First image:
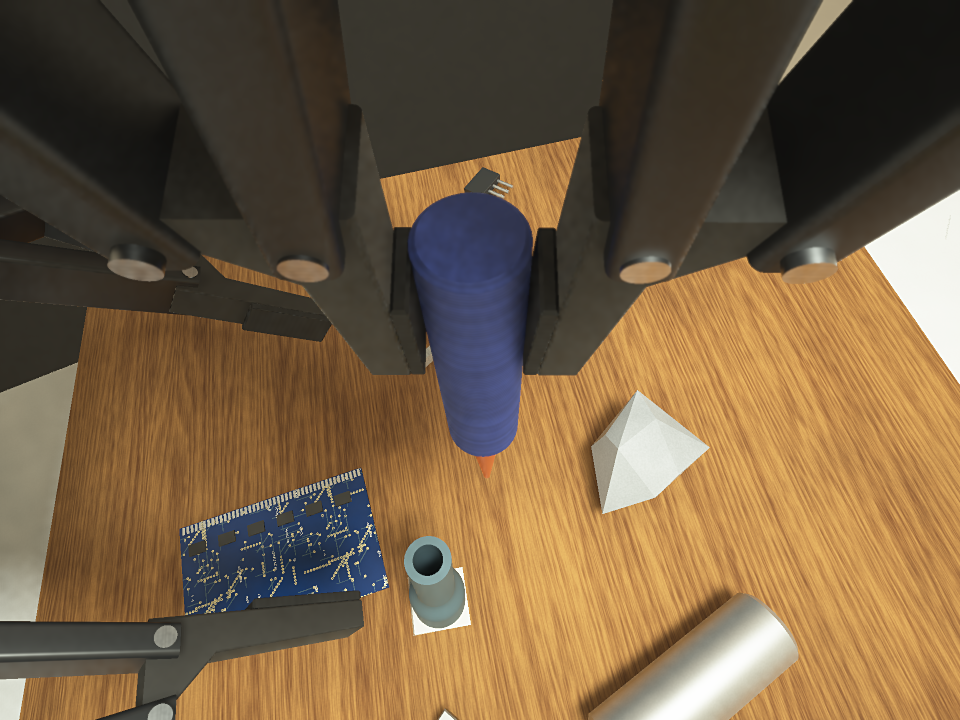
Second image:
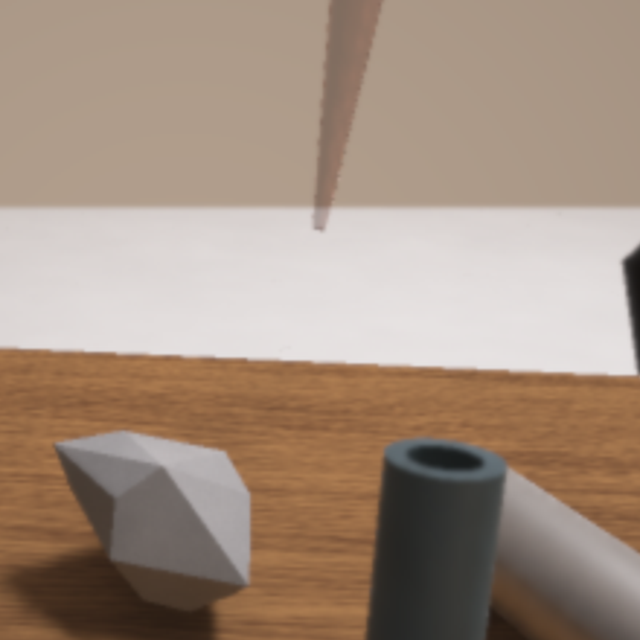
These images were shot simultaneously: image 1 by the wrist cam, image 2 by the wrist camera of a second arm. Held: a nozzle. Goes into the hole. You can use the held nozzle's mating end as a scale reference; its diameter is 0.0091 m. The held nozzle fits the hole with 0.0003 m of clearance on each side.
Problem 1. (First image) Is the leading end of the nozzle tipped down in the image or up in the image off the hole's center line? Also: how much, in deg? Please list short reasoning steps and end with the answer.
Leading end at (486, 475)
50 mm back along its center line: (482, 417)
If it were straight, that would be at (492, 400)
The difference has a component of 16.5 px down in the image
At about 4.01 px/mm, that's 16.5 / 4.01 = 4.1 mm
Its tail end leans asin(4.1 / 50) = 5° that way, so its leading end points up in the image
=> up, 5 degrees
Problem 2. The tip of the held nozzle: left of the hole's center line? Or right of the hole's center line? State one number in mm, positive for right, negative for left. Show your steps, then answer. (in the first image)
Leading end at (486, 475), hole at (427, 560)
Gap along the axis ≈ 25.4 mm
Pushed straight in, it lands at (485, 501)
Its miss has a component of 56.0 px right
Scale that way ≈ 3.05 px/mm
Offset = 56.0 / 3.05 = 18.4 mm
=> +18.4
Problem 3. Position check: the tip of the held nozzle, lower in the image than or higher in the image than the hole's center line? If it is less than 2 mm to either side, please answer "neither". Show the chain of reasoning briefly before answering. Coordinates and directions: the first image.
Leading end at (486, 475), hole at (427, 560)
Gap along the axis ≈ 25.4 mm
Pushed straight in, it lands at (485, 501)
Its miss has a component of 59.1 px up in the image
Scale that way ≈ 3.07 px/mm
Offset = 59.1 / 3.07 = 19.3 mm
=> higher
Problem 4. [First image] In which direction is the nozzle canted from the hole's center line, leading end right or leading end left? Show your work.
Leading end at (486, 475)
50 mm back along its center line: (482, 417)
If it were straight, that would be at (492, 400)
The difference has a component of 9.4 px left
At about 4.44 px/mm, that's 9.4 / 4.44 = 2.1 mm
Its tail end leans asin(2.1 / 50) = 2° that way, so its leading end points right
=> right
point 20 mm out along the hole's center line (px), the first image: (423, 545)
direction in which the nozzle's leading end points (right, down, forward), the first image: [0.03, 0.43, 0.90]
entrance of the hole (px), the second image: (444, 458)
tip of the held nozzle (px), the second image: (318, 229)
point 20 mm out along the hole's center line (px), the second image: (462, 302)
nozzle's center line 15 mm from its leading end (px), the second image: (336, 121)
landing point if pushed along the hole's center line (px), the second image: (305, 402)
